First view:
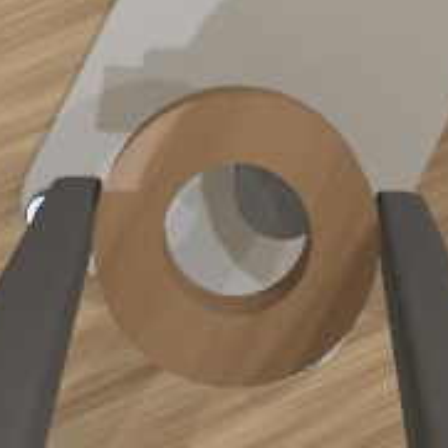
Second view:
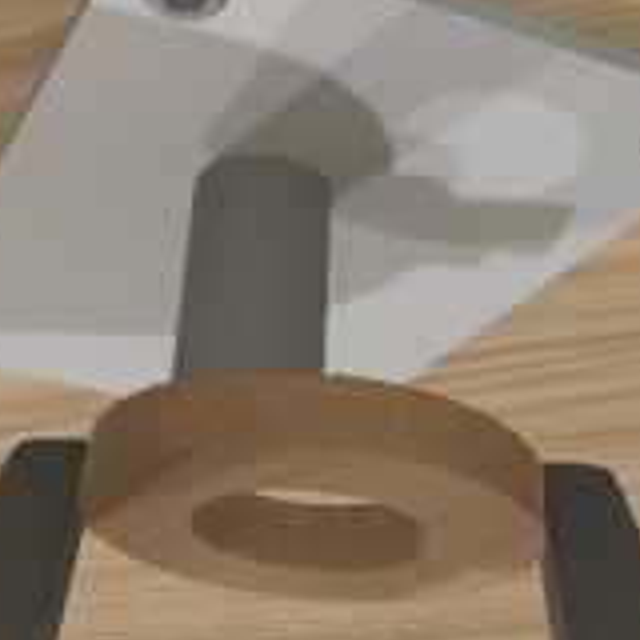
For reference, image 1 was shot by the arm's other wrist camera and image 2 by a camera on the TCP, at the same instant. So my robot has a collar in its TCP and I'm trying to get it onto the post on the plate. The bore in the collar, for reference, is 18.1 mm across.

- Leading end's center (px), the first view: [236, 222]
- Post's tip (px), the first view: [282, 189]
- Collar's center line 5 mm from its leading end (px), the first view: [237, 239]
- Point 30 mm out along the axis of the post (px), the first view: [296, 300]
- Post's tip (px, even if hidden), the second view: [243, 444]
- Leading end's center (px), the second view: [314, 464]
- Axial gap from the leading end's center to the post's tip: 2.4 mm
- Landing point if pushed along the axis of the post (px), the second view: [316, 432]
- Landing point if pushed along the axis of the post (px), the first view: [236, 215]
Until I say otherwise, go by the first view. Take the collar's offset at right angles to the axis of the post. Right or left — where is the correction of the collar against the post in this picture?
Right
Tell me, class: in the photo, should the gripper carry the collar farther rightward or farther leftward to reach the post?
It should carry it farther rightward.
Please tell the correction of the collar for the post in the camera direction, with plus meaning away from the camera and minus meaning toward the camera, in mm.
-3.1 mm
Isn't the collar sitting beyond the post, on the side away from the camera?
Yes
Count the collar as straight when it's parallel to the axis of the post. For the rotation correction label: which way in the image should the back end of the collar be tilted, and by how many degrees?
Left, 2°
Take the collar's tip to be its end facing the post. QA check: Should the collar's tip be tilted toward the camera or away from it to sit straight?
The tip should be tilted 2° away from the camera.
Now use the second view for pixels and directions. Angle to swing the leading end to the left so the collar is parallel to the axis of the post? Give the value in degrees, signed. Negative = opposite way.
2
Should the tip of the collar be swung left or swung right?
It should be swung left.
